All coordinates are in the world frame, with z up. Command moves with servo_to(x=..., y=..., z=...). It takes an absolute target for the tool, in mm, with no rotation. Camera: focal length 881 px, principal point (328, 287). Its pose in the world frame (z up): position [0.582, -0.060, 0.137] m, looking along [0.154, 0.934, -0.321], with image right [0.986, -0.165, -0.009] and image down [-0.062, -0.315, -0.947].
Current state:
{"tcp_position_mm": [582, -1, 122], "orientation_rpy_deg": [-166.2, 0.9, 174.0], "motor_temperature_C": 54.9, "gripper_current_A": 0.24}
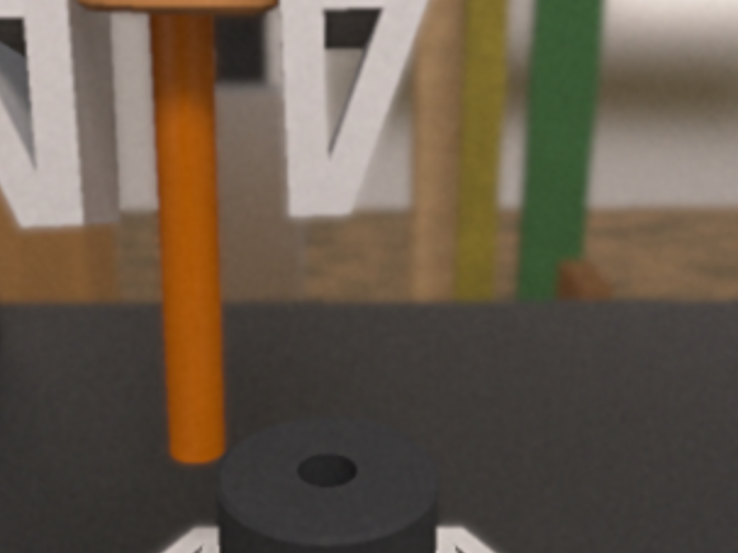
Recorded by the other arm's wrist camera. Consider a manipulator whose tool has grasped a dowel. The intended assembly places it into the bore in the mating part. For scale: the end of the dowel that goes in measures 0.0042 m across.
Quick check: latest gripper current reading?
0.24 A
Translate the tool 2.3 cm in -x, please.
servo_to(x=559, y=-1, z=122)
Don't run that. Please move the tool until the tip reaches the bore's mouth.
servo_to(x=591, y=-5, z=122)
